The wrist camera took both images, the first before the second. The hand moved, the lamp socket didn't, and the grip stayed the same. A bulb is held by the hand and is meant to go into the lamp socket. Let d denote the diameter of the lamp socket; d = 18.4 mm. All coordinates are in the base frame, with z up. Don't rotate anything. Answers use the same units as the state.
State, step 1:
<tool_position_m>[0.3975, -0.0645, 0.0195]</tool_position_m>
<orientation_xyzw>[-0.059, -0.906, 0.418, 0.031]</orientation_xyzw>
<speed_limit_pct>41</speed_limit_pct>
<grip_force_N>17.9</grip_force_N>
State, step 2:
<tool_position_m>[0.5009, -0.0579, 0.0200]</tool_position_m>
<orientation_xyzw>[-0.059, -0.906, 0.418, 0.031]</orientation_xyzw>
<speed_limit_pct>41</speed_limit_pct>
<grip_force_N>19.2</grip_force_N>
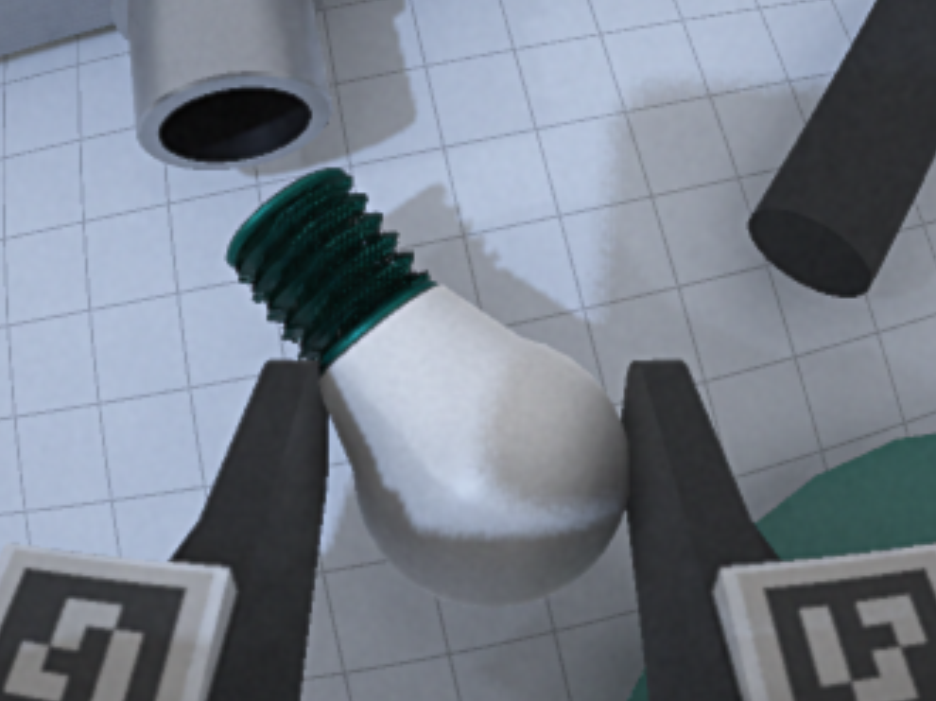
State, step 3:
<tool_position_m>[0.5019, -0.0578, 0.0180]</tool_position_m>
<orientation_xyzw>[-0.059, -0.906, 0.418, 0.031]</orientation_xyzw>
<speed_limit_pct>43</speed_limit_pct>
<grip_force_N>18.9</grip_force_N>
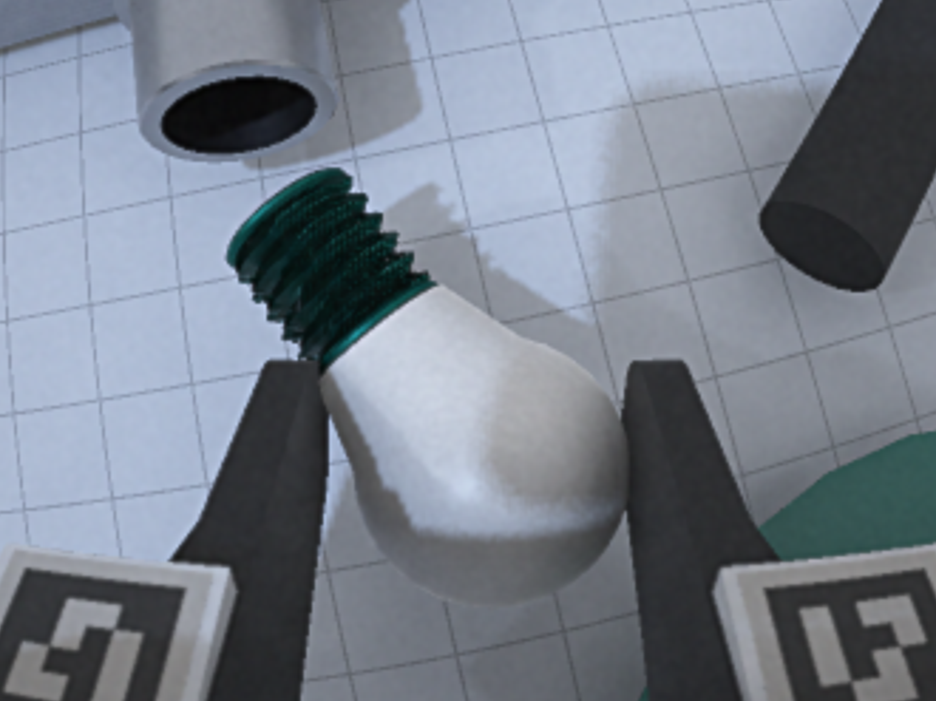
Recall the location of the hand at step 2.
[0.5009, -0.0579, 0.0200]
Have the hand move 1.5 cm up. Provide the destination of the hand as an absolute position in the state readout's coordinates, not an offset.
[0.5019, -0.0578, 0.0330]
